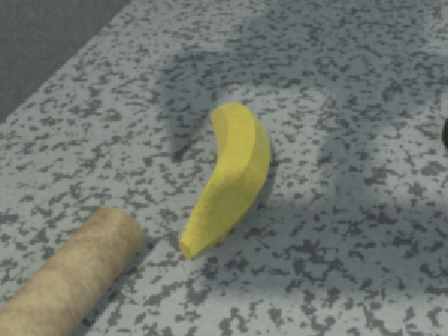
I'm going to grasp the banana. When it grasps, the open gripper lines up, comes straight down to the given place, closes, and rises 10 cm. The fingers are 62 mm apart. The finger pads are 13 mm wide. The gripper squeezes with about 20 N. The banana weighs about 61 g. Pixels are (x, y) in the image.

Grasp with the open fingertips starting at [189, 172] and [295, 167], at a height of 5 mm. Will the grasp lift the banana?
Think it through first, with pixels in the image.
Way in: clear.
The fingers overlap it by 21 mm from their tips.
Width at the pads: 31 mm
Once gripped, the pads press on it head-on.
Weight: about 61 g
Center of mass: [234, 160], 6 mm horizontally from the middle of where it's gripped
The pads can hold that.
Answer: Yes.
